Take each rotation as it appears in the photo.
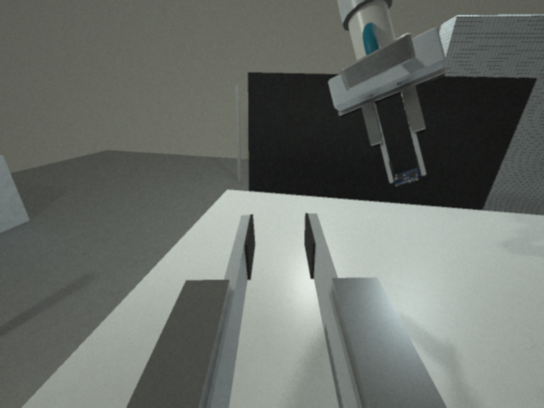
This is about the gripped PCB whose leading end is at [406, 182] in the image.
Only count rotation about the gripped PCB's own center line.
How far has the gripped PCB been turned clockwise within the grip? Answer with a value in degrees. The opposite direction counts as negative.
-7.5
